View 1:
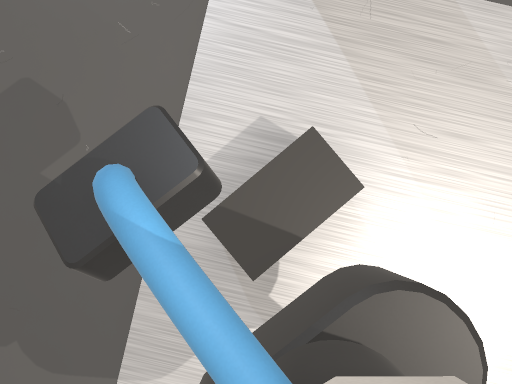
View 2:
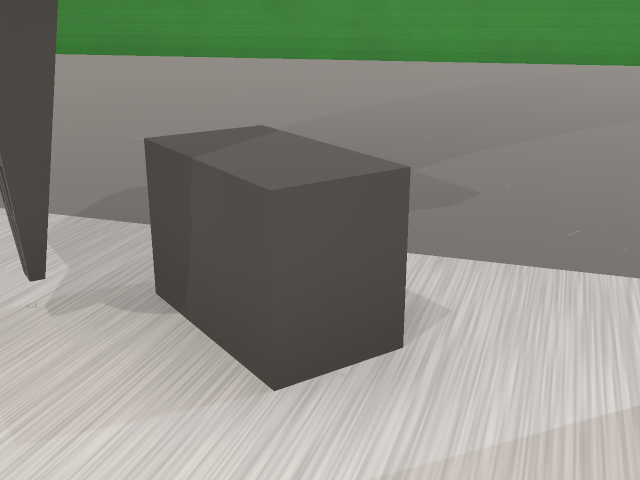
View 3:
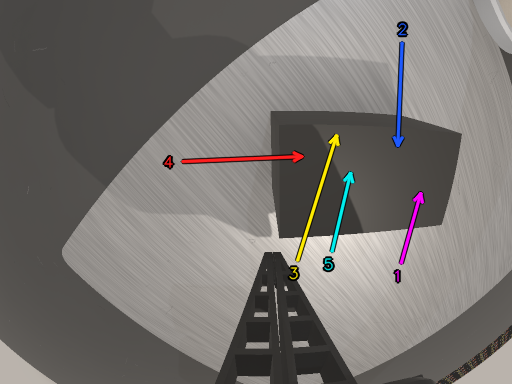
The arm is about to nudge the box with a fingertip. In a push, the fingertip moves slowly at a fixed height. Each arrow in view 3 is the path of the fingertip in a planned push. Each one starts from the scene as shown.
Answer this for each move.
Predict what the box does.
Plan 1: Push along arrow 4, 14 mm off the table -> It slides along with almost no turn.
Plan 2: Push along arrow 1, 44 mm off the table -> It slides, and turns counterclockwise by about 15° (seen from above).
